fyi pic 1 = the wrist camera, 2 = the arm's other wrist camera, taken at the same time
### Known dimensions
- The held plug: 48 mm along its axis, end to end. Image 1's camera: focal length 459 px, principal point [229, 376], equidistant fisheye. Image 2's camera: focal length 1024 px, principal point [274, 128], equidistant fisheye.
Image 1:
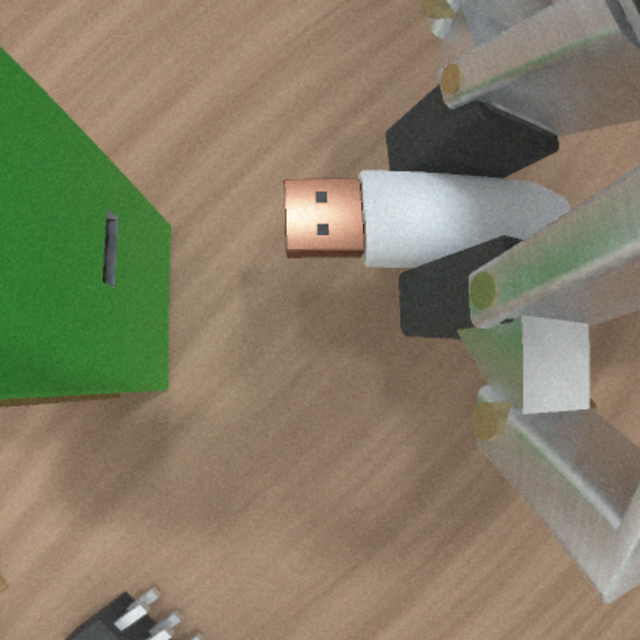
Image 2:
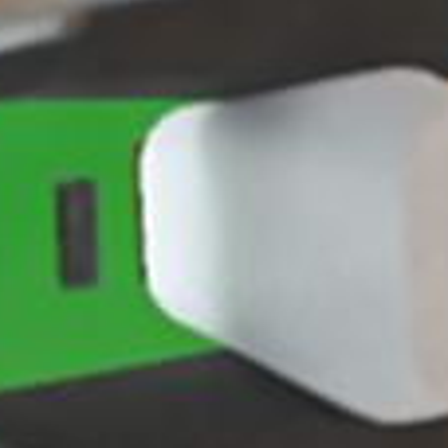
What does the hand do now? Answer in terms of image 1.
Move the held plug 2.9 mm toward the bottom of the picture and 3.3 mm toward the viewer. Then guide it straight in.
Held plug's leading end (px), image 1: [285, 218]
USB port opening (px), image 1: [110, 248]
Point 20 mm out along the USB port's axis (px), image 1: [231, 239]
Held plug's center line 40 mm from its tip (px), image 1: [523, 226]
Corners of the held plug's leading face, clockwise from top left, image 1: [283, 178], [285, 189], [287, 258], [285, 251]
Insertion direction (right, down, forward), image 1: [-0.99, 0.00, 0.17]
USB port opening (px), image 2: [77, 234]
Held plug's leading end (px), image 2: [159, 209]
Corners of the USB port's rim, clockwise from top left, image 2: [53, 178], [96, 177], [101, 288], [58, 291]
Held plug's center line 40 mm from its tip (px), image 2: [381, 243]
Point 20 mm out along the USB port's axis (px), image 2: [116, 248]
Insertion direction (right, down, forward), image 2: [-0.36, 0.03, 0.93]
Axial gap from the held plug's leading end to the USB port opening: 28.1 mm
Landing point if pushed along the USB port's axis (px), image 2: [95, 198]
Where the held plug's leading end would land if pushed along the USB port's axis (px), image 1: [116, 230]
